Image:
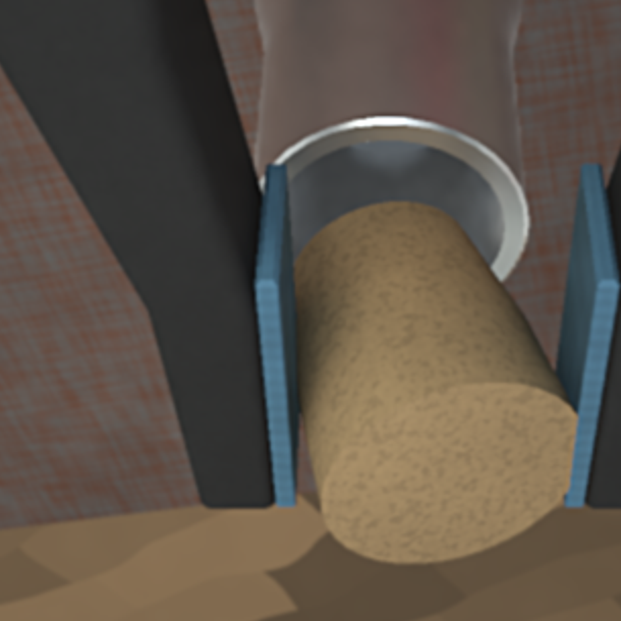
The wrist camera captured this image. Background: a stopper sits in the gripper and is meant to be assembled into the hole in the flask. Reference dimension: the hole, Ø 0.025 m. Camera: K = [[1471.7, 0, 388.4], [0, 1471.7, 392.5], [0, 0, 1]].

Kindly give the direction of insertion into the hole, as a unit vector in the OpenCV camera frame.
[0.00, -0.75, 0.66]

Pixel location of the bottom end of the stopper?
(381, 275)

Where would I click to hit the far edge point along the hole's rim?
(388, 312)

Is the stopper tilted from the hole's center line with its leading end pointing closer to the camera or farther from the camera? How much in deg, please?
1 degree farther

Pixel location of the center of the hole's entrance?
(388, 231)

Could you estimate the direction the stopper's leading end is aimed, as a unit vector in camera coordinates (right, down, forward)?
[-0.25, -0.72, 0.65]

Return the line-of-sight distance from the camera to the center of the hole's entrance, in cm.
16.0 cm

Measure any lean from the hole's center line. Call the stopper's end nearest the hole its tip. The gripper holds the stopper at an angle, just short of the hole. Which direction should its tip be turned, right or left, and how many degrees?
Right, 14 degrees

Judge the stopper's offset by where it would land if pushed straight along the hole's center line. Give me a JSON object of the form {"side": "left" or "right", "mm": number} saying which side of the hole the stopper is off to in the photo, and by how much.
{"side": "left", "mm": 1}

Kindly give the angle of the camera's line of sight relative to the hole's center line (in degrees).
43

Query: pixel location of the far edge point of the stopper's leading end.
(381, 340)

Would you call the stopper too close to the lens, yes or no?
No

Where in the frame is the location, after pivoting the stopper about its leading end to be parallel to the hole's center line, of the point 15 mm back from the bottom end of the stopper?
(380, 380)

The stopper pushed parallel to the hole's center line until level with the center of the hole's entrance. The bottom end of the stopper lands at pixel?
(381, 238)

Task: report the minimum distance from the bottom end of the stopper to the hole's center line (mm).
1
